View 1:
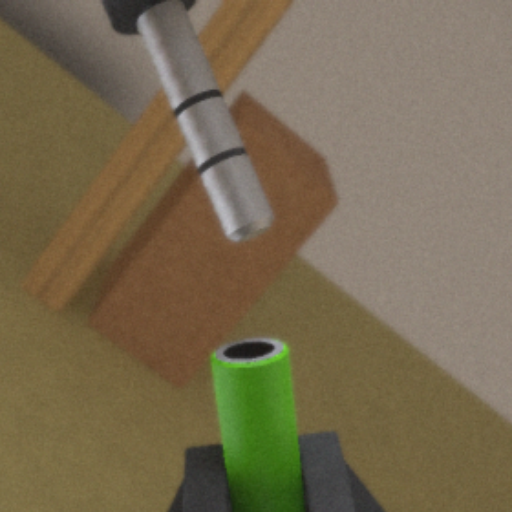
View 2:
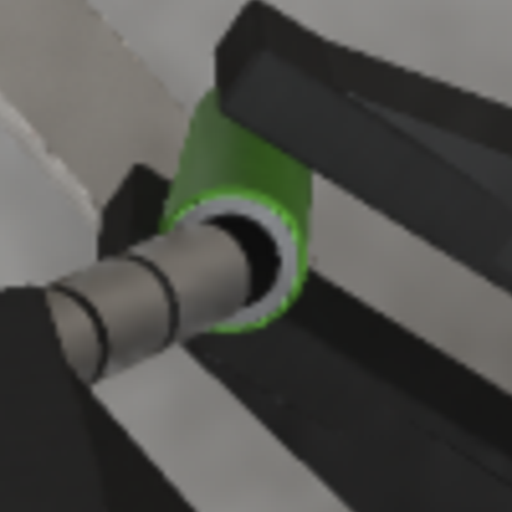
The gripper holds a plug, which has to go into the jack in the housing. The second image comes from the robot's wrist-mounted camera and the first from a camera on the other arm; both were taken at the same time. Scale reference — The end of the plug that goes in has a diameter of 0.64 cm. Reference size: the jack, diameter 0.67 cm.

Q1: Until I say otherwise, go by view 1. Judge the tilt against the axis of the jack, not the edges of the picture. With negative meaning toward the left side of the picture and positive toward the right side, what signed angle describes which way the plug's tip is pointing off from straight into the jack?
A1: +16.4°

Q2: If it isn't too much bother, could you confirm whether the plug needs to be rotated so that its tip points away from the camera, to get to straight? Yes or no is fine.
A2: Yes

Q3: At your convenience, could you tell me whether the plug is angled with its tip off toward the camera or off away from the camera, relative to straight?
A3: Toward

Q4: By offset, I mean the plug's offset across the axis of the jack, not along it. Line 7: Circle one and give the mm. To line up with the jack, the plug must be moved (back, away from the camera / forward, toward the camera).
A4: Forward, toward the camera, 2 mm

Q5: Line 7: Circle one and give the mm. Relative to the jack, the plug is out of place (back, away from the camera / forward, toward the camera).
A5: Back, away from the camera, 2 mm
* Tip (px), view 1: [253, 234]
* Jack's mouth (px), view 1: [249, 350]
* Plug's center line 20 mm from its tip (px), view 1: [189, 83]
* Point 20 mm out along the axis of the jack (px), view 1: [229, 192]
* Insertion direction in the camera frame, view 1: [0.12, 0.90, 0.41]
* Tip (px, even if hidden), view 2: [211, 269]
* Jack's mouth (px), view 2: [229, 261]
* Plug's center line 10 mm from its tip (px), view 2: [123, 310]
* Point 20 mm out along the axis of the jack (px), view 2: [214, 344]
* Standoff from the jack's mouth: 14 mm
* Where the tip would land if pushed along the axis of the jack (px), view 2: [222, 216]
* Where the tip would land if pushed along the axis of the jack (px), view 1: [266, 343]

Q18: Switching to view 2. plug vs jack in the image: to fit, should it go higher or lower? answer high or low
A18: low

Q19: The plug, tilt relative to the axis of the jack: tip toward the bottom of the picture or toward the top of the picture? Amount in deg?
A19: Up, 3.0 degrees

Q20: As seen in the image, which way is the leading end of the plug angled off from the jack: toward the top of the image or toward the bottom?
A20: top
